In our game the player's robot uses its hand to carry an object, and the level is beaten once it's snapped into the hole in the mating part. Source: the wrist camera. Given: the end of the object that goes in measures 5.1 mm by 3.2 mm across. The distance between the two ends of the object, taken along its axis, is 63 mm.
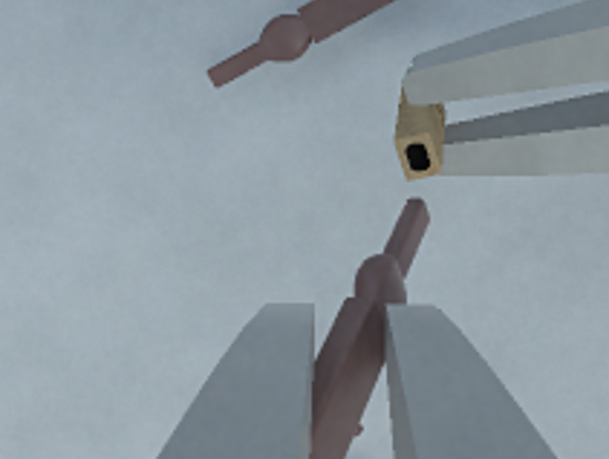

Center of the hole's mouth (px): (417,157)
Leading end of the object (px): (418,210)
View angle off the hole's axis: 29°
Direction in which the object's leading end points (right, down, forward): [0.32, -0.57, 0.76]
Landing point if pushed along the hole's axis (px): (425,139)
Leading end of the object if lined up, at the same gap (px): (410,229)
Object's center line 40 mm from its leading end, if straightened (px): (402,373)

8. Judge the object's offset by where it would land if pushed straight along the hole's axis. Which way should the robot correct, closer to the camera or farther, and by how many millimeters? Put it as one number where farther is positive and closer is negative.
+3.6 mm

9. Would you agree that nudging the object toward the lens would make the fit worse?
Yes

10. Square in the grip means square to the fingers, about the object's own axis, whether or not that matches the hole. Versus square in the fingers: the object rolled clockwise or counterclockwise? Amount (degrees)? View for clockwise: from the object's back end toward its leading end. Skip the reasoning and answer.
Counterclockwise, 20°

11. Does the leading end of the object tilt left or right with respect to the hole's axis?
Right

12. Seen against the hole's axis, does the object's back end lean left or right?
Left

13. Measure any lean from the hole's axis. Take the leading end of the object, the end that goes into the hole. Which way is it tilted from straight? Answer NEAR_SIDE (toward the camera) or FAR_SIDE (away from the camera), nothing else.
NEAR_SIDE

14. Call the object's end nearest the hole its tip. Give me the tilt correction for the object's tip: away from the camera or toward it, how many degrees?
Away from the camera, 6°
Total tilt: 13°
